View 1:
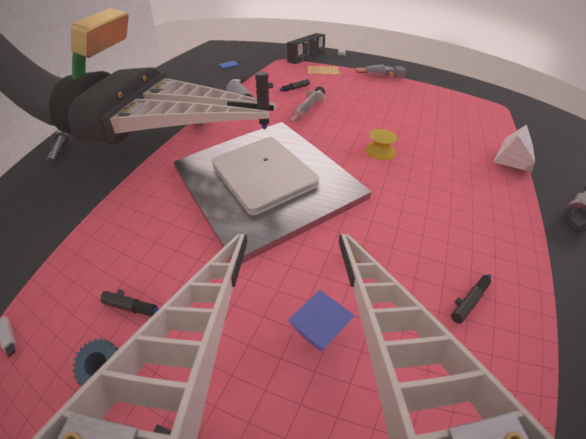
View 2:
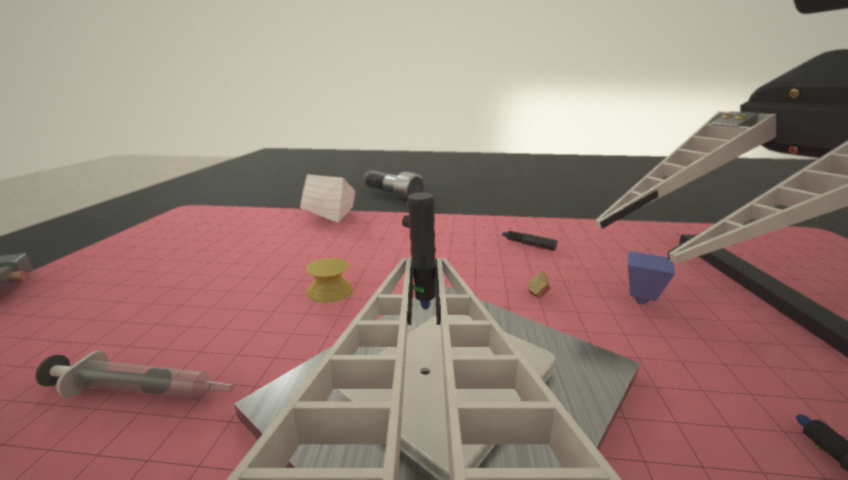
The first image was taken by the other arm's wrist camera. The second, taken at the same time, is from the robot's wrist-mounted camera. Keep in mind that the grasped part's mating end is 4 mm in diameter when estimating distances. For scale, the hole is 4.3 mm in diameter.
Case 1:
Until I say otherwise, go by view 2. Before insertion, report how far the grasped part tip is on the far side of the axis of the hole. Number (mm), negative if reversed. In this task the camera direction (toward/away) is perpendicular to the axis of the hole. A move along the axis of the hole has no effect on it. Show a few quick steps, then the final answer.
View 2: bottom at (425, 307), hole at (425, 371)
View 1: bottom at (264, 128), hole at (265, 159)
Let g be the gap along the axis, d the offset away from view 2's camera, and s the offset to the right in view 2
s ≈ 0.2 mm
In view 2 it looks 23.0 mm out along the axis: 0.76 g + 0.65 d = 23.0
In view 1 it looks 23.3 mm out along the axis: 0.82 g - 0.23 d - 0.53 s = 23.3
Solving: g = 29.0 mm, d = 1.5 mm
Answer: 1.5
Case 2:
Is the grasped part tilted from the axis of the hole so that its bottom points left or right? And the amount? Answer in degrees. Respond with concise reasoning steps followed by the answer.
Bottom at (425, 307)
30 mm back along its center line: (422, 235)
If it were straight, that would be at (425, 235)
The difference has a component of 3.4 px left
At about 2.82 px/mm, that's 3.4 / 2.82 = 1.2 mm
Its top leans asin(1.2 / 30) = 2° that way, so its bottom points right
Answer: 2 degrees right
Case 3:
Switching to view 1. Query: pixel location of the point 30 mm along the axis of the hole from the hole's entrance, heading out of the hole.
(262, 127)
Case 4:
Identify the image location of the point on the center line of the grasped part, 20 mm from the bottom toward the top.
(263, 104)
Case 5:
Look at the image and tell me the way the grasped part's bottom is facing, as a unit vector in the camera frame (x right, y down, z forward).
[0.00, 0.72, 0.69]
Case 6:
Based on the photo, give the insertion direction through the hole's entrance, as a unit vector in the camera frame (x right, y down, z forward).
[0.02, 0.69, 0.72]
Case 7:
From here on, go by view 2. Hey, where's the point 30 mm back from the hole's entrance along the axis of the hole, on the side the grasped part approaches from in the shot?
(425, 307)
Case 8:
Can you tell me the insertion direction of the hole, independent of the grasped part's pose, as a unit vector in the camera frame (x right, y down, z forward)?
[0.00, 0.93, 0.38]
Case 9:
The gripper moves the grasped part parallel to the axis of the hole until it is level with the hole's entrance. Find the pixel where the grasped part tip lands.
(425, 368)
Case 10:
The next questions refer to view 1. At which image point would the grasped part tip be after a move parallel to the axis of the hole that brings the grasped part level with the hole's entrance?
(267, 159)
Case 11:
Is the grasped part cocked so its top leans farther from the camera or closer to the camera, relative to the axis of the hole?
Farther
